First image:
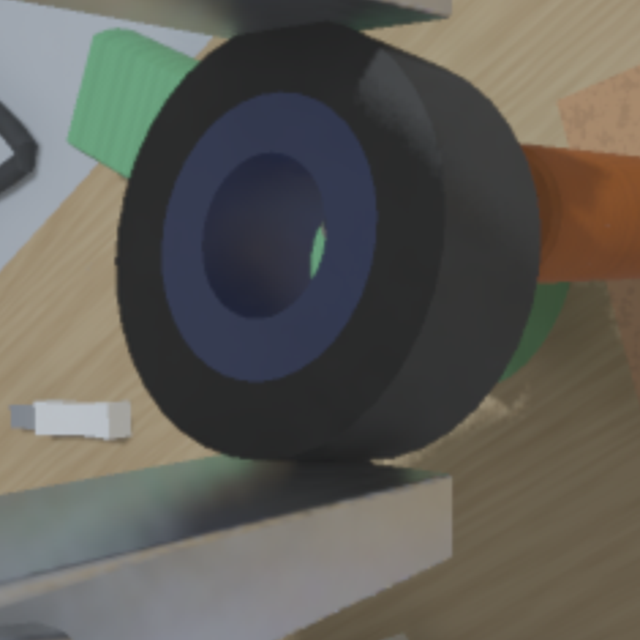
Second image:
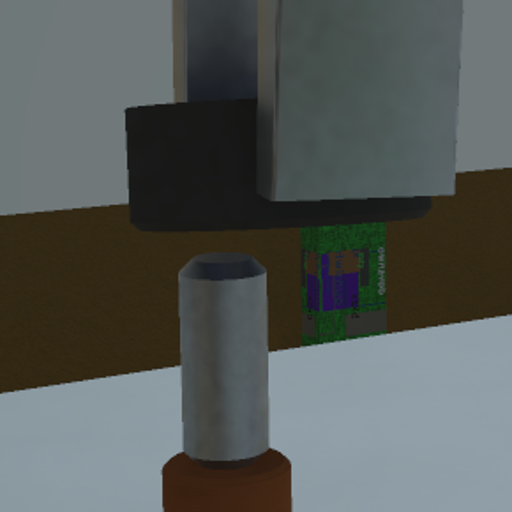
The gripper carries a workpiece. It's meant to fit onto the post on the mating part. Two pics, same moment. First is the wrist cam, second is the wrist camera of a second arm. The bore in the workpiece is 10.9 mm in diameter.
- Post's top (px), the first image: [348, 207]
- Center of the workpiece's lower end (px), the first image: [369, 257]
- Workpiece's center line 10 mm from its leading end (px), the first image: [276, 238]
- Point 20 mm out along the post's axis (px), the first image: [151, 200]
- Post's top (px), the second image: [222, 257]
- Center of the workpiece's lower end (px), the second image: [282, 222]
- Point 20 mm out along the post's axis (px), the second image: [218, 52]
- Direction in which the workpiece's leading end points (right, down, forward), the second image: [0.04, 1.00, 0.01]
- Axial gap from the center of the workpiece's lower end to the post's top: 4 mm
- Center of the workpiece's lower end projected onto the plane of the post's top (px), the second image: [283, 260]
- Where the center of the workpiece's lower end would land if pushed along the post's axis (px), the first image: [400, 257]

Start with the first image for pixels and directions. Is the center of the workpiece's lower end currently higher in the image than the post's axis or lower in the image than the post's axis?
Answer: Lower

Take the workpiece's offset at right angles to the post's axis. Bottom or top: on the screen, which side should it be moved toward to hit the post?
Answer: top

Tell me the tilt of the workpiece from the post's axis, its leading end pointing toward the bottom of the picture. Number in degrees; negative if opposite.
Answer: 7.7

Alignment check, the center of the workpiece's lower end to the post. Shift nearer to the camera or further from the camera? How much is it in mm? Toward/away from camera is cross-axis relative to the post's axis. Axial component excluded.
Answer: 5 mm further

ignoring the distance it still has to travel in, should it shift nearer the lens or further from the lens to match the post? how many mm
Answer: further from the lens, 5 mm

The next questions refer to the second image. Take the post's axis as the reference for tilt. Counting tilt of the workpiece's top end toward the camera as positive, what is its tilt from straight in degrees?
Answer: -7.6°

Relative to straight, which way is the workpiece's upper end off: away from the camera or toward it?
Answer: Its upper end is off away from the camera.

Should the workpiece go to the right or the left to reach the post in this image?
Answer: The left
